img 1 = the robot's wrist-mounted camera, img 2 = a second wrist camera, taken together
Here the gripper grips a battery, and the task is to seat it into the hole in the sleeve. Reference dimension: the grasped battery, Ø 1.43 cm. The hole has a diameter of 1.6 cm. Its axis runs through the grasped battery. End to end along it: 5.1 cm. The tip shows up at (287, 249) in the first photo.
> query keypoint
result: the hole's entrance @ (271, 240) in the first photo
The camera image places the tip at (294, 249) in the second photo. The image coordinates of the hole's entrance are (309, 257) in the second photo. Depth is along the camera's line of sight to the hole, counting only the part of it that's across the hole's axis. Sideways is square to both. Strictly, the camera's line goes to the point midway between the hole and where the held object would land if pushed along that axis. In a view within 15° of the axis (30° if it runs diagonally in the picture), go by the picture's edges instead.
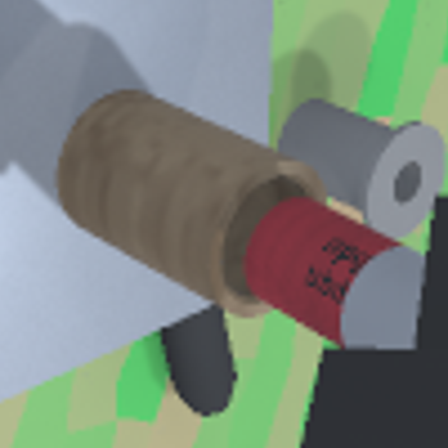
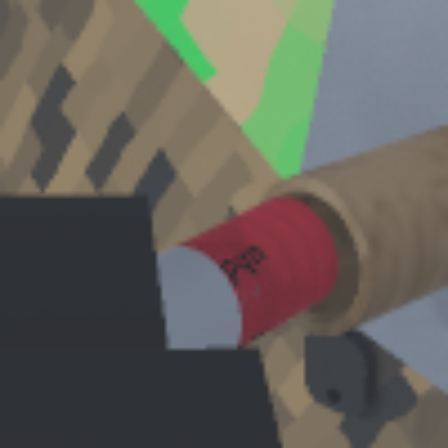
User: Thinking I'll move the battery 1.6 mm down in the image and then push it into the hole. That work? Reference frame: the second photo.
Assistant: No. Swing the battery's tail end 6° up in the image and 3° farther from the camera, pivoting on its tip. Then make that move, and guide it straight in.
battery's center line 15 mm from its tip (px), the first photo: (368, 293)
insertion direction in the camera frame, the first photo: [-0.81, -0.27, 0.52]
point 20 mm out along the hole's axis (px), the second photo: (189, 302)
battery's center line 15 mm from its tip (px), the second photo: (214, 293)
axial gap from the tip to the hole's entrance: 1.8 mm
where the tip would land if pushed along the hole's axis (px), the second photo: (304, 245)
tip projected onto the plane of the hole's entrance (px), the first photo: (277, 244)

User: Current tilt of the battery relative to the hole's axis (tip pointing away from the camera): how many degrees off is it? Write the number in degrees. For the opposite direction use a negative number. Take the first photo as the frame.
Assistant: 7
